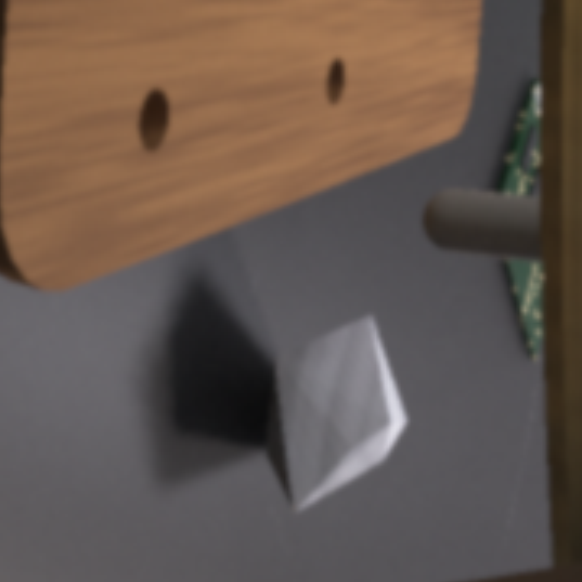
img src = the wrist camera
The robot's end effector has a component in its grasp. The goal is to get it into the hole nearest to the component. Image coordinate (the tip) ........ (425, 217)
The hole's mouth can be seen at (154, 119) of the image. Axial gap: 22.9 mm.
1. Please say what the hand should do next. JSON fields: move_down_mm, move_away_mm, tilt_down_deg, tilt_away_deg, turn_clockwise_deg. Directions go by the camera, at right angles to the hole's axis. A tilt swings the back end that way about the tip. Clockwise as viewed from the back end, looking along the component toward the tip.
{"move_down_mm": -3.7, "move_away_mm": -1.7, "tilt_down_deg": 2, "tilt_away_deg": 1, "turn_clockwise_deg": 0}
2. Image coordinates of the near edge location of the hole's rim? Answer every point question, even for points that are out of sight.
(139, 116)
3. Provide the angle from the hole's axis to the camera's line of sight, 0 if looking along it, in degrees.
61°
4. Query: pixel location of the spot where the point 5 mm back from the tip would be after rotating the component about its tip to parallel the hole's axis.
(489, 227)
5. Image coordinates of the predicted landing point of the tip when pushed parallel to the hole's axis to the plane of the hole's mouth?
(157, 167)
